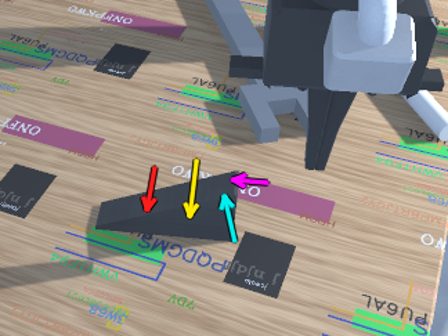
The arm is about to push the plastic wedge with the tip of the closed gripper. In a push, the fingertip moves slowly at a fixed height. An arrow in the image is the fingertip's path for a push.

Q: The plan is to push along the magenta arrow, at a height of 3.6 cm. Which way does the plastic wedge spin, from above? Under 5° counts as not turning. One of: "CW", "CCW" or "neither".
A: neither
